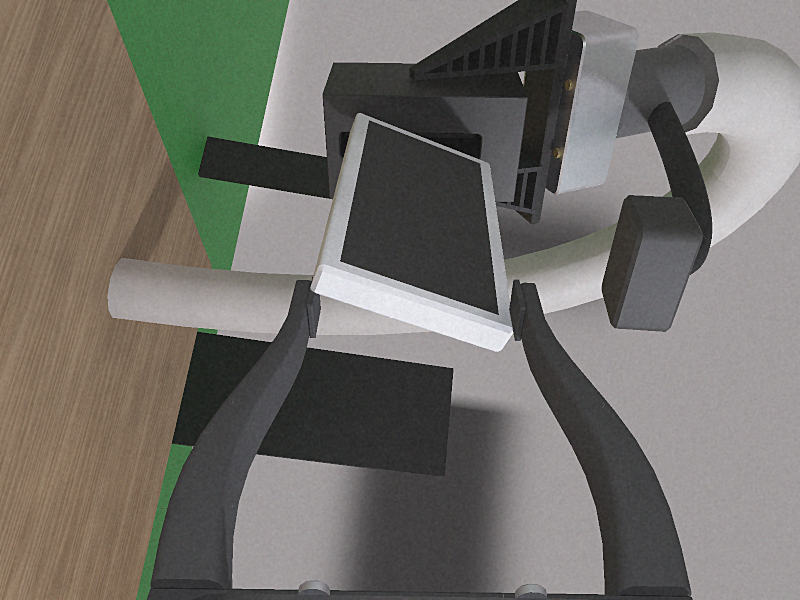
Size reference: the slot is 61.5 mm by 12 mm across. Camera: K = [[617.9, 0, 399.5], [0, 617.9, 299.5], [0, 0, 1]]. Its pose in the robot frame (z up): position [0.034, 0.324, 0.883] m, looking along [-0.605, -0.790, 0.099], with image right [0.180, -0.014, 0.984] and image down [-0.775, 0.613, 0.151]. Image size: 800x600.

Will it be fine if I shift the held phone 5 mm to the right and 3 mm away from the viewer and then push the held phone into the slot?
No. That move goes the wrong way. Twist the held phone 21° anticlockwise, as seen from its tail end. Shift the held phone 5 mm to the left and 3 mm away from the viewer. Then push it straight in.
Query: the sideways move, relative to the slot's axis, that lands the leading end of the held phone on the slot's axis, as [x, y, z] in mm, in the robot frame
[-3.5, 0.0, -4.2]
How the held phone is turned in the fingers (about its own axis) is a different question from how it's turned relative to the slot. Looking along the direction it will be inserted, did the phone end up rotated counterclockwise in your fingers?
No
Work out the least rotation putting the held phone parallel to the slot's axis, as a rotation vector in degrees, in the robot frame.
[1, 0, -2]
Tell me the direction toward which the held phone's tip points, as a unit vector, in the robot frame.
[0.03, -1.00, 0.03]
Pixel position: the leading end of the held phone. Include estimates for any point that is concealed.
(420, 148)
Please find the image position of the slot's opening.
(409, 146)
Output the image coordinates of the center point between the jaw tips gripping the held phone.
(415, 293)
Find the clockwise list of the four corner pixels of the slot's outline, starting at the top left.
(338, 132), (481, 134), (479, 160), (339, 158)
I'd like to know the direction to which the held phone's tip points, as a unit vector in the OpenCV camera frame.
[0.04, -0.63, 0.78]
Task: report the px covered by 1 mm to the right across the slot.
2.3
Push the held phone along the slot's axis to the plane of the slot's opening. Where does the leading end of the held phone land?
(420, 140)
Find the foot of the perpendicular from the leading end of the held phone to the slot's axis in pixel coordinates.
(409, 153)
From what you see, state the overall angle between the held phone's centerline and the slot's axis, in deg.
2°
